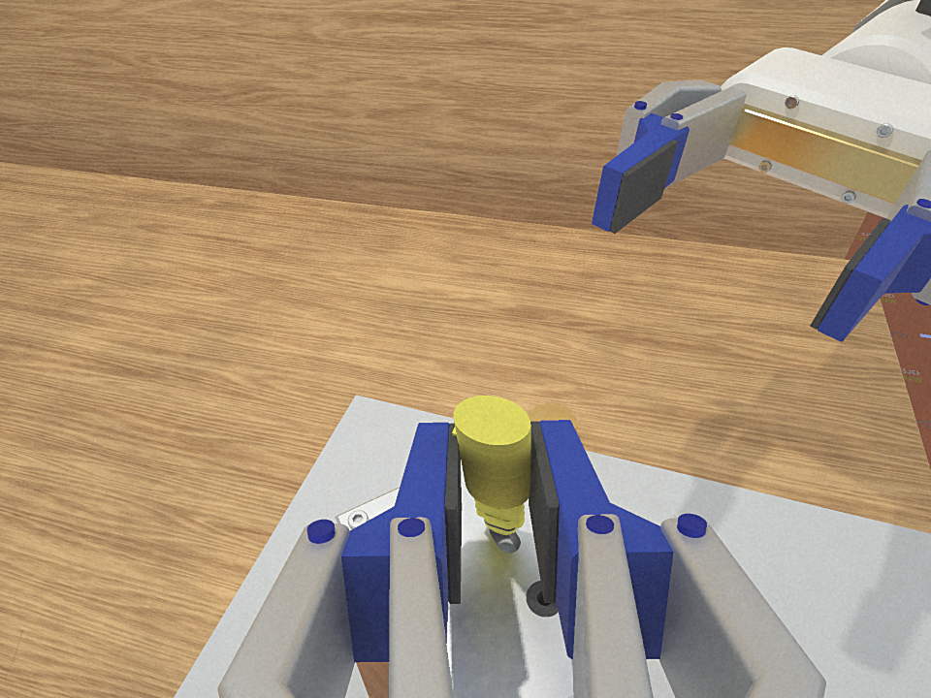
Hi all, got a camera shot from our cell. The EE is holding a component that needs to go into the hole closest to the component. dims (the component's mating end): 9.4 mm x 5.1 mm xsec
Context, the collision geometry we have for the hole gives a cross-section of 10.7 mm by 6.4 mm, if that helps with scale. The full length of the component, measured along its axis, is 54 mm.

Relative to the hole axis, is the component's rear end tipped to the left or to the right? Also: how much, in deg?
2° left
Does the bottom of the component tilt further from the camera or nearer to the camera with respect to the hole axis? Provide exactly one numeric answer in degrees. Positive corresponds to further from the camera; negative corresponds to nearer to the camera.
5
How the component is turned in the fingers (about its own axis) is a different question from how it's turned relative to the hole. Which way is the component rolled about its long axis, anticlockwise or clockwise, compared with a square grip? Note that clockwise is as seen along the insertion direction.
clockwise
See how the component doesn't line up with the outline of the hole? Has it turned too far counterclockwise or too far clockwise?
counterclockwise
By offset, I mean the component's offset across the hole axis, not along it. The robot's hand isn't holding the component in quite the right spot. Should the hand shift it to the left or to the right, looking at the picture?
It should shift it to the right.
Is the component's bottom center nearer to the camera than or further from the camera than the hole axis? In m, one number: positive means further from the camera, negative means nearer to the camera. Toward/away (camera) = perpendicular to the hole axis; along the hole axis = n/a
0.0020
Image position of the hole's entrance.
(504, 535)
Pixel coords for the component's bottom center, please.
(501, 528)
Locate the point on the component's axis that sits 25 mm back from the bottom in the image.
(497, 486)
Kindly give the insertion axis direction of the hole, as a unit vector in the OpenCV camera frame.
[0.05, 0.70, 0.71]
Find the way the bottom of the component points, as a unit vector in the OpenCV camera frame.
[0.09, 0.63, 0.77]
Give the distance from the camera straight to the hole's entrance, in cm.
17.4 cm
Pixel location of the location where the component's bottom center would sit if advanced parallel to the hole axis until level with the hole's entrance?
(501, 529)
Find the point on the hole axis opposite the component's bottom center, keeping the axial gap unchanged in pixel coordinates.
(504, 535)
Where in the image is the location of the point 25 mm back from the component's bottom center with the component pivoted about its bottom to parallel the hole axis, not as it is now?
(501, 478)
